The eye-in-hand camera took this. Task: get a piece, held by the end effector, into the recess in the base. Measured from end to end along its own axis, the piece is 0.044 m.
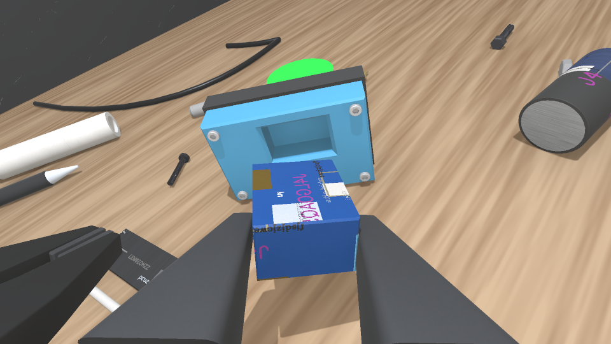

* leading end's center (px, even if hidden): [293, 184]
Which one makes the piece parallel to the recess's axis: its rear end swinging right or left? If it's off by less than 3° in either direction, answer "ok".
left
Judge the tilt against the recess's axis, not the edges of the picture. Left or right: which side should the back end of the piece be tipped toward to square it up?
Left
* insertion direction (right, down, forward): [0.01, -0.67, 0.74]
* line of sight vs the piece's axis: 29°
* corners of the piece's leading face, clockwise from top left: [254, 164], [329, 160], [328, 201], [257, 207]
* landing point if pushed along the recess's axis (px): [295, 134]
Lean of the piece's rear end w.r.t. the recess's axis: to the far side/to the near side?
near side
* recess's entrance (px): [297, 141]
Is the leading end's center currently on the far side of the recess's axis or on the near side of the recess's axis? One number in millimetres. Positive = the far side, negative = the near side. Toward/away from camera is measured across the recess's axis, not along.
-5
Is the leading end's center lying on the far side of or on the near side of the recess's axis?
near side
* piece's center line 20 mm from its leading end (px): [298, 209]
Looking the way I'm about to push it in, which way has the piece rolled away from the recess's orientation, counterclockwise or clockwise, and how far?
Clockwise, 13°.
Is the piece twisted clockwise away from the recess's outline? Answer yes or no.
Yes
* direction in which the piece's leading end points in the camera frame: [-0.14, -0.45, 0.88]
